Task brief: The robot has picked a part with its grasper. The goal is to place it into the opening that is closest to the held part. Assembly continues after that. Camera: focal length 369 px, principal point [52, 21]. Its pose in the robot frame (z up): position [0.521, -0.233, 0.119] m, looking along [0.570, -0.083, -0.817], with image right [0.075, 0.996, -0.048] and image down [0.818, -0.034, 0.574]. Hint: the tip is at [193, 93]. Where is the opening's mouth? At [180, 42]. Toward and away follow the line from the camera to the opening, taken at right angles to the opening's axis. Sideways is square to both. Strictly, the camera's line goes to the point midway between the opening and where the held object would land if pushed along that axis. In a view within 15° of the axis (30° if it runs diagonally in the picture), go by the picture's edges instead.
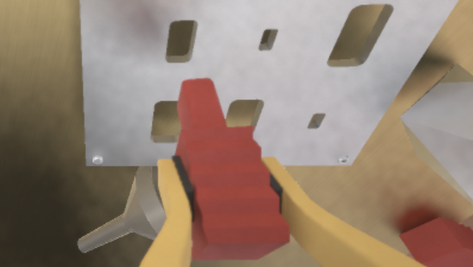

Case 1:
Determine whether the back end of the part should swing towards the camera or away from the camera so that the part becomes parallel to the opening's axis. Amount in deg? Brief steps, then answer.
If it were straight, the part would be seen about 48° from end-on
It's seen about 63° from end-on
Its back end leans 63 - 48 = 15° away from the camera, so its tip points towards the camera
Answer: towards, 15°
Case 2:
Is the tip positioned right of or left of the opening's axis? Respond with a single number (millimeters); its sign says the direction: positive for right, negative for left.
-1.9
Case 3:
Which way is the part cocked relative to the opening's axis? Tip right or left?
right
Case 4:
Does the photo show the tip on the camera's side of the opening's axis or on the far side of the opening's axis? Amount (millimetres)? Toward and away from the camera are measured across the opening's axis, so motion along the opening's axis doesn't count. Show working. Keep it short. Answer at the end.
Tip at [193, 93], opening at [180, 42]
Gap along the axis ≈ 19.9 mm
Pushed straight in, it lands at [178, 52]
Its miss has a component of 9.1 px away from the camera
Scale that way ≈ 2.13 px/mm
Offset = 9.1 / 2.13 = 4.3 mm
Answer: far side, 4.3 mm
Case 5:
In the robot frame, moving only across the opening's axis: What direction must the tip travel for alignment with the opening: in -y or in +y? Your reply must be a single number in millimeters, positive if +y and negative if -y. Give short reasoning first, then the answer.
Move right ≈ 1.9 mm, along [-0.37, 0.93, 0.00]
Move away from the camera ≈ -4.2 mm, along [0.93, 0.37, 0.00]
y: 1.9 × 0.93 + -4.2 × 0.37 = 0.2 mm
Answer: 0.2
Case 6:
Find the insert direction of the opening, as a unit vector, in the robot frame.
[0.00, 0.00, -1.00]
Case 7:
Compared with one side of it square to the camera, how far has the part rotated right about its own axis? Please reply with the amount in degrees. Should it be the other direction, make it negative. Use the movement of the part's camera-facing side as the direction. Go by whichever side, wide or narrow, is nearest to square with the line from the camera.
14
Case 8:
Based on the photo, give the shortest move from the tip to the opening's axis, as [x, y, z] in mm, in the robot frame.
[-4.6, 0.2, 0.0]
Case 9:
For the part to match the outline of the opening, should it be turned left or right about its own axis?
right
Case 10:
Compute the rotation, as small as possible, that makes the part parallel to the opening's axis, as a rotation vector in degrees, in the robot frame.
[1, -15, 0]
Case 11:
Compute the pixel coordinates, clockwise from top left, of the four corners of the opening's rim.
[170, 20], [198, 19], [190, 62], [164, 63]
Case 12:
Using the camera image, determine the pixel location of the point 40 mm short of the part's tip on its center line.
[232, 238]
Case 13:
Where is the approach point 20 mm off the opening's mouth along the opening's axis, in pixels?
[196, 82]
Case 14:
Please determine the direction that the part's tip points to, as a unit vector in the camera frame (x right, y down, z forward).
[0.01, -0.77, 0.64]
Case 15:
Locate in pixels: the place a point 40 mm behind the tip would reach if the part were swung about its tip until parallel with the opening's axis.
[240, 222]
